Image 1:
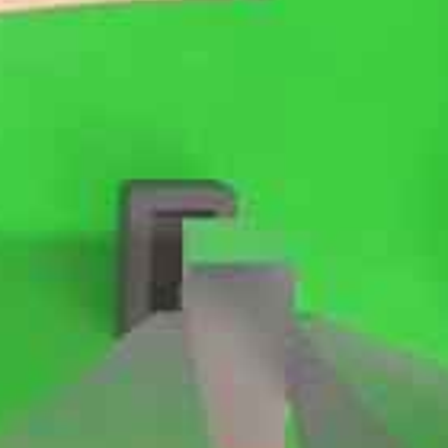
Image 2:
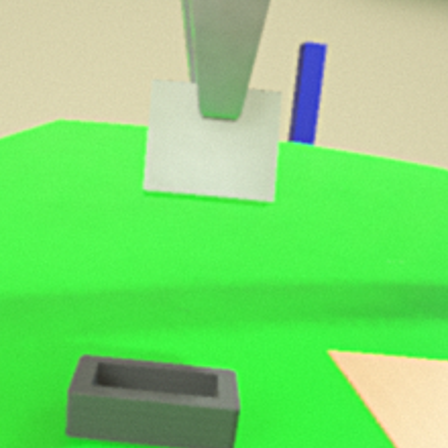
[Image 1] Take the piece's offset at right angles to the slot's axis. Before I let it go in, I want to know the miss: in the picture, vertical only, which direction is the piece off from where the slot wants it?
Up
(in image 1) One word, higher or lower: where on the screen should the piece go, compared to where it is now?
lower
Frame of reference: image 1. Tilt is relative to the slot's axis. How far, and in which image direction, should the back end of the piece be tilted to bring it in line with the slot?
15° to the right
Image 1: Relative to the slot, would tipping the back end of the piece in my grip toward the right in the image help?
Yes
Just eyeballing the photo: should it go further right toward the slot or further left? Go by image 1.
It should go further right.
